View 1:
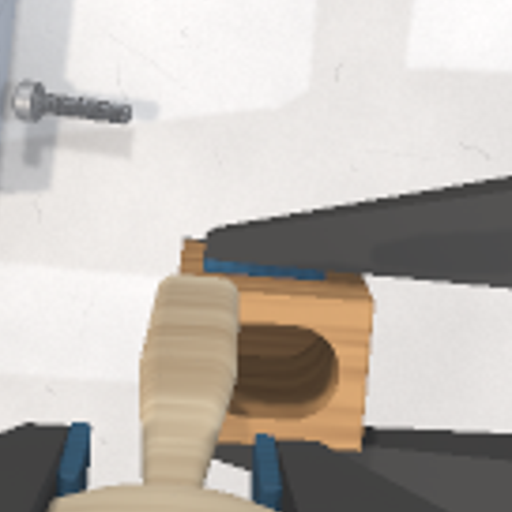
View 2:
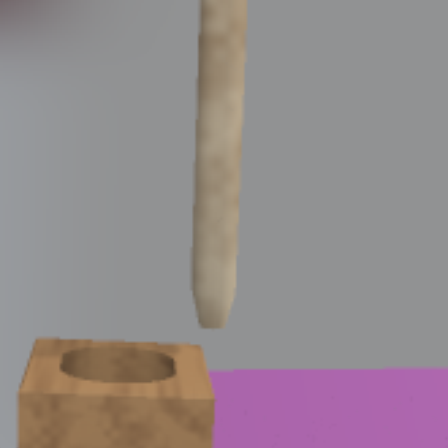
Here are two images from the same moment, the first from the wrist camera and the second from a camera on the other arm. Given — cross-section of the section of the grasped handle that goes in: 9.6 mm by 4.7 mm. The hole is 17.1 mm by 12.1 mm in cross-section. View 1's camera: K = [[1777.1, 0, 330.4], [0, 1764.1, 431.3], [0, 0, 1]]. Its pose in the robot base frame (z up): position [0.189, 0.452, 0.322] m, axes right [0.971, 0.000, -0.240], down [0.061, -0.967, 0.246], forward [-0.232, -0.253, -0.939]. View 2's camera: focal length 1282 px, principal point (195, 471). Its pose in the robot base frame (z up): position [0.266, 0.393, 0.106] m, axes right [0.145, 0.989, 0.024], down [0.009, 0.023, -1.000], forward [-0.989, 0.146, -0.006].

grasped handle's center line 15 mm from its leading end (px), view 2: (216, 188)
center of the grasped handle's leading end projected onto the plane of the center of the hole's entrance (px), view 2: (210, 349)
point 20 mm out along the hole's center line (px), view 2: (125, 170)
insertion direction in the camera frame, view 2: [-0.05, 0.95, 0.30]
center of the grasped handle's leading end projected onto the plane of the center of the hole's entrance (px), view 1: (198, 284)
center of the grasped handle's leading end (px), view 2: (211, 324)
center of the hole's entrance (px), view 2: (118, 364)
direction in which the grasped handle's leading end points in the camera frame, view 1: [-0.04, -0.28, 0.96]
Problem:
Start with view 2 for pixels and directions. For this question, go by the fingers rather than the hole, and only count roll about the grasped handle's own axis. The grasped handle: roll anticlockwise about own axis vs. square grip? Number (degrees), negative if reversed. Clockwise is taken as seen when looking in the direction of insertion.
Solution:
0
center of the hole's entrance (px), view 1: (270, 371)
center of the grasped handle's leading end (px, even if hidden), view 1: (198, 288)
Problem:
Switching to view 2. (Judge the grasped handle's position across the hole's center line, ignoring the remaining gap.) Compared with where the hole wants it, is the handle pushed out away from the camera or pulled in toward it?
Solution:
Pushed out
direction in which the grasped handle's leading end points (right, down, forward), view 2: [-0.03, 0.96, 0.29]
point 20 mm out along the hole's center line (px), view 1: (275, 413)
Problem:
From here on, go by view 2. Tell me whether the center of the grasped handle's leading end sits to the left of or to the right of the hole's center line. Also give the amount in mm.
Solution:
right, 10 mm
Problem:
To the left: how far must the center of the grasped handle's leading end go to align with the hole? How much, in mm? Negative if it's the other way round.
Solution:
10
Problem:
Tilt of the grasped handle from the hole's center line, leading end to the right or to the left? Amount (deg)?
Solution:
right, 1°
